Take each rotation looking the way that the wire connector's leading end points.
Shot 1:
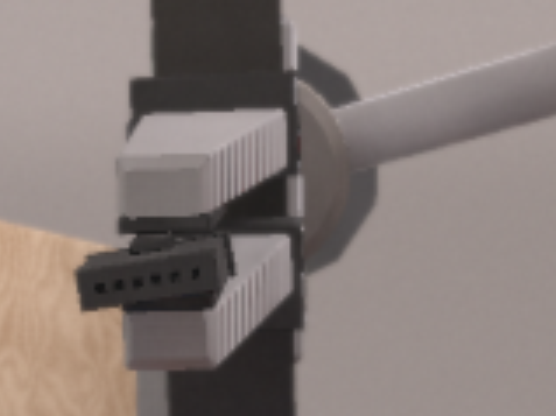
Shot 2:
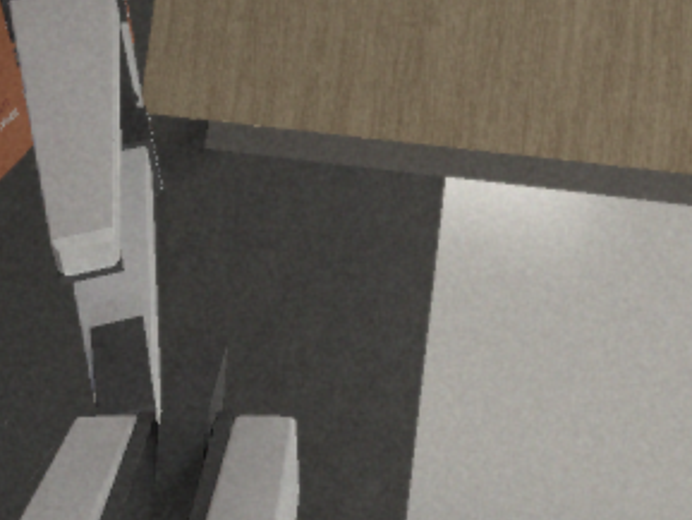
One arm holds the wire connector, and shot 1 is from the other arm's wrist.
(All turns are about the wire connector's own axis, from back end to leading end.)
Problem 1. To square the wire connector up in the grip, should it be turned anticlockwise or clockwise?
Anticlockwise
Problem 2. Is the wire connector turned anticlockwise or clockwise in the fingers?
Clockwise
